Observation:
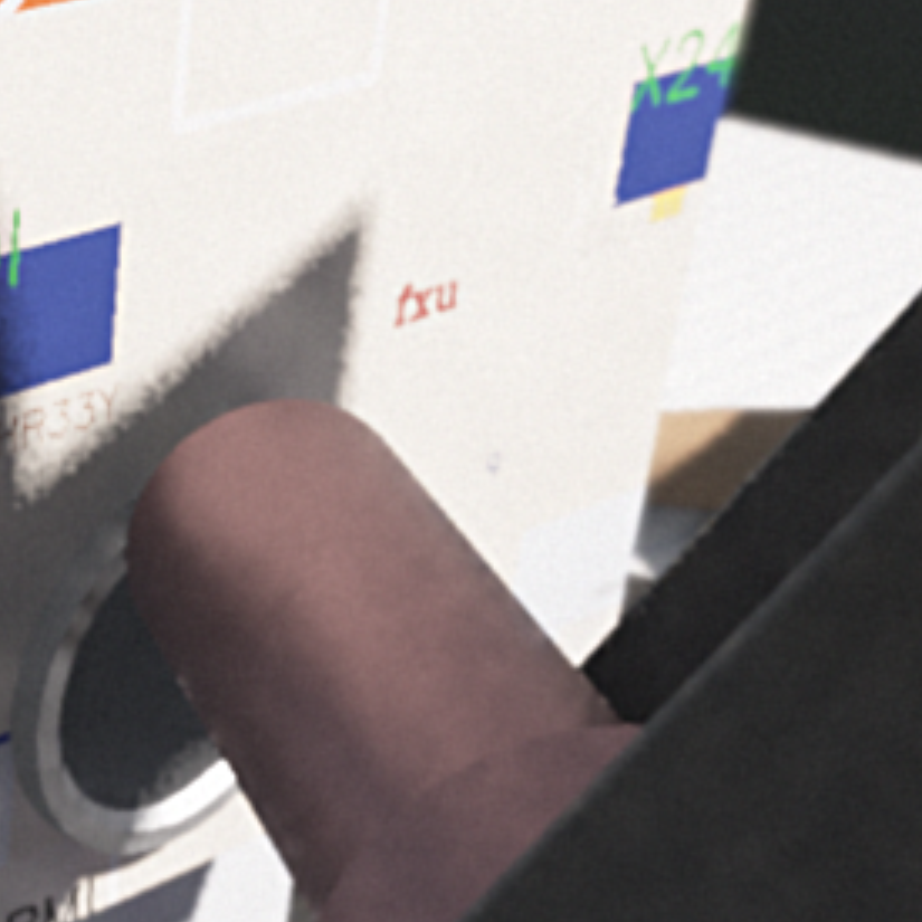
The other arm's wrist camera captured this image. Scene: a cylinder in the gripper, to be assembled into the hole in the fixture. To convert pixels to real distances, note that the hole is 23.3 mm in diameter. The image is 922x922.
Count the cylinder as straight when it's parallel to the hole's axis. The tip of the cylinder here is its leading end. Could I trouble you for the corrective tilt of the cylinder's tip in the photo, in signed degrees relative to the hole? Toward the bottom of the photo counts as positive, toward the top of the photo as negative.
+16°
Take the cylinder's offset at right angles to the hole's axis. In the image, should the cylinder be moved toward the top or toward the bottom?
Bottom
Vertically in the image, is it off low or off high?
High
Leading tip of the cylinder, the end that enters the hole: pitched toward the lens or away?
Away
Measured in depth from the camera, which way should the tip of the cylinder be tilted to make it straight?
Toward the camera
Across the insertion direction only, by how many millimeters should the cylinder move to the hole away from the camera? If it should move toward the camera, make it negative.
+7.0 mm
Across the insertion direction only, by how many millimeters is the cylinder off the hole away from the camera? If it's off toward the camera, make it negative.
-7.0 mm
